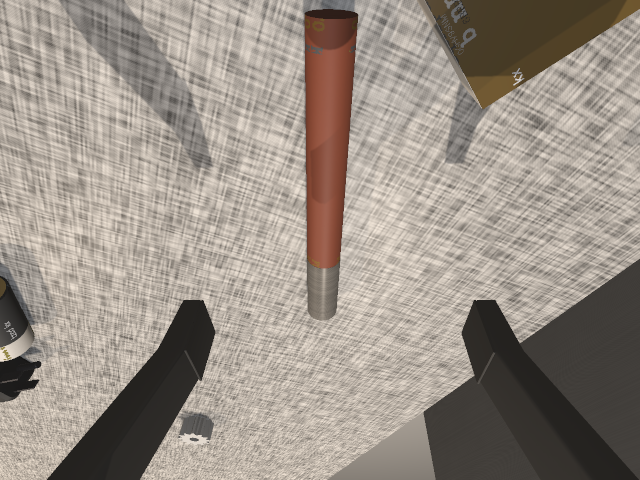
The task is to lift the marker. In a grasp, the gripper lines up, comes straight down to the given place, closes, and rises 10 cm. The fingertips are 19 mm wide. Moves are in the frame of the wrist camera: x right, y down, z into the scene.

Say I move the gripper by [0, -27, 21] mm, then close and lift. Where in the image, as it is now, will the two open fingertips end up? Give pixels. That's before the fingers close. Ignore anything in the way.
[224, 242] and [445, 241]

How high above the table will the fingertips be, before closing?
20 mm

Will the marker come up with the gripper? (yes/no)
no

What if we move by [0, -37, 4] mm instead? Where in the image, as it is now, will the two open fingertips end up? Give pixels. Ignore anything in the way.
[213, 215] and [462, 213]

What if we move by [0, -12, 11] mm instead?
[218, 279] and [455, 279]
